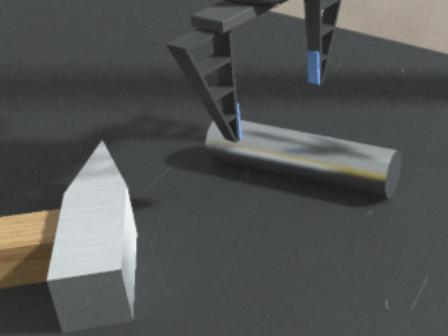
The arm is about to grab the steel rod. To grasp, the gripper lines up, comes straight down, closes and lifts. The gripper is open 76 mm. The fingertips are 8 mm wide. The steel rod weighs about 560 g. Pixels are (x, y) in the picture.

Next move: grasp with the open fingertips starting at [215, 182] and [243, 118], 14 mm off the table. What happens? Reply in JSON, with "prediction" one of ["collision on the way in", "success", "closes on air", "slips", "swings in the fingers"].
{"prediction": "swings in the fingers"}
